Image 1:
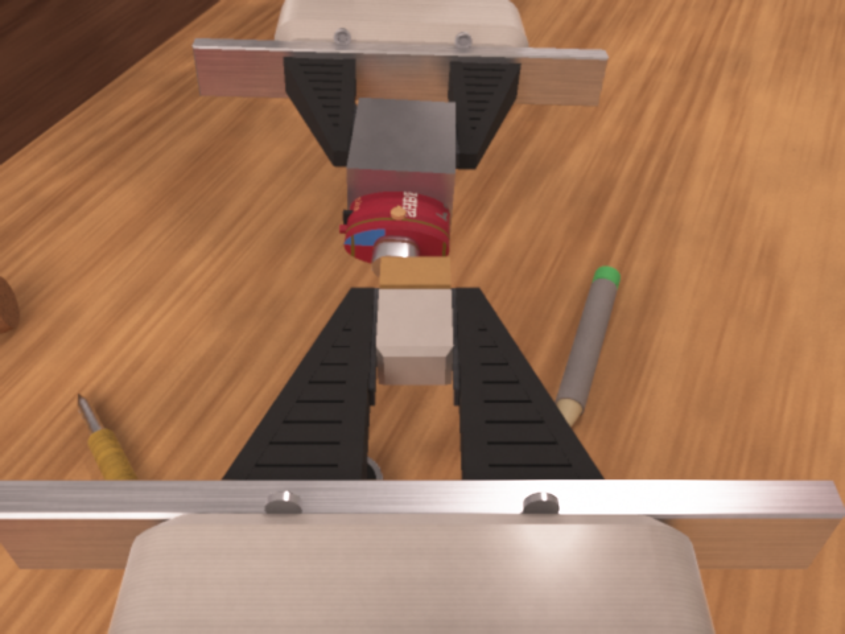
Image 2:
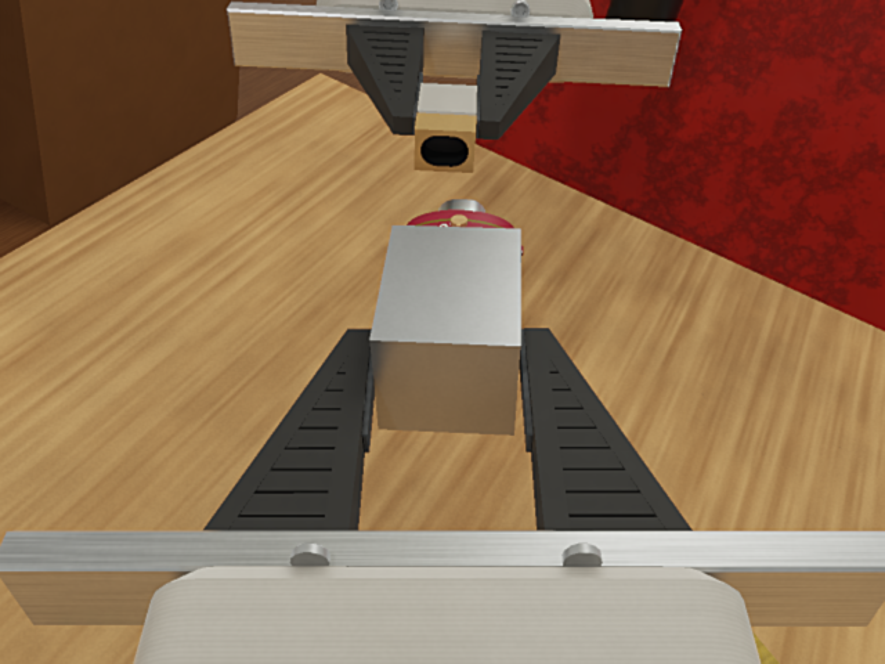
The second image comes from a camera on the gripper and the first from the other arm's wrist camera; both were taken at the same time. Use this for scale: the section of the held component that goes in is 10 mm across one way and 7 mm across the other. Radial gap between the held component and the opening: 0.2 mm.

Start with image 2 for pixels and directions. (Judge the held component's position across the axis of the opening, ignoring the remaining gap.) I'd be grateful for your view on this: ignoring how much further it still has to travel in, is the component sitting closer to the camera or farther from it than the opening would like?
farther
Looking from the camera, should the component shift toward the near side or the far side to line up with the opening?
Near side
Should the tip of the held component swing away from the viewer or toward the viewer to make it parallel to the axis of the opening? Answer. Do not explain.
Away
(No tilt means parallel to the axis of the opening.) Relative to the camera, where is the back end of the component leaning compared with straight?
Away from the camera
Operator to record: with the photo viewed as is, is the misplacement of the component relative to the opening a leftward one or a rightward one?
Rightward
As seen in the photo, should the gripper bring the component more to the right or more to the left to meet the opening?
It should bring it more to the left.
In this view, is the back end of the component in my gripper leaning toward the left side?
Yes
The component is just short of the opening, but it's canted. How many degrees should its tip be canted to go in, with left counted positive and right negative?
+2°
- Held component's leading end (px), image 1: (395, 268)
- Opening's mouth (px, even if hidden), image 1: (415, 276)
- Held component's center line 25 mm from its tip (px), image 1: (400, 198)
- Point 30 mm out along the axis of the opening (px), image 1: (416, 183)
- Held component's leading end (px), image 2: (462, 212)
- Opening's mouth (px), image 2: (444, 151)
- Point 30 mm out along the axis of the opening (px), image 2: (438, 229)
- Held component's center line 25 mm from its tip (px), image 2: (454, 287)
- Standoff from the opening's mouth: 11.2 mm
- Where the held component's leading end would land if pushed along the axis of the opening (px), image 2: (463, 185)
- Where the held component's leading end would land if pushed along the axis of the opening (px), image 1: (393, 306)
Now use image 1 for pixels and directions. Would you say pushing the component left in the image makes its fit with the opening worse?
Yes
